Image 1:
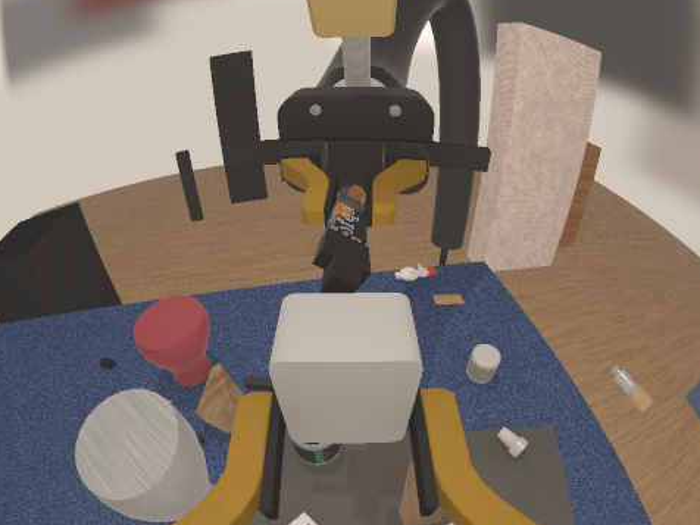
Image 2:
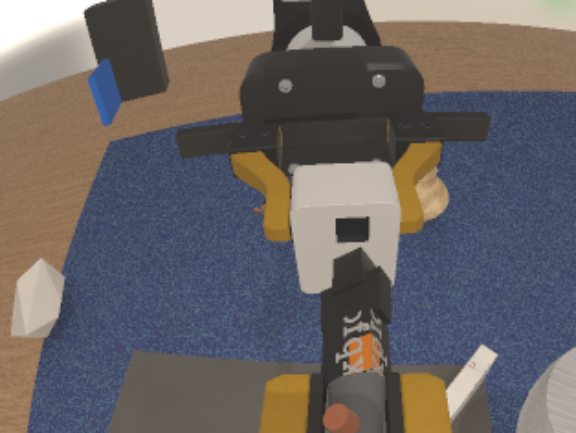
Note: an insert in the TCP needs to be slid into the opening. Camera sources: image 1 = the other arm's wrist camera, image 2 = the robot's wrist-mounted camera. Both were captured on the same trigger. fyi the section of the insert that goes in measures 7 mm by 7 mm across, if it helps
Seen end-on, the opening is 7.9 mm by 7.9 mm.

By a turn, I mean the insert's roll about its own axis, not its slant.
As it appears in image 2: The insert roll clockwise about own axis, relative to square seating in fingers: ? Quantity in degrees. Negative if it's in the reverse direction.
-31
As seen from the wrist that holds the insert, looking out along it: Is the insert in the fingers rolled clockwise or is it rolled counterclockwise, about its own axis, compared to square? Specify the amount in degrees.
31 degrees counterclockwise
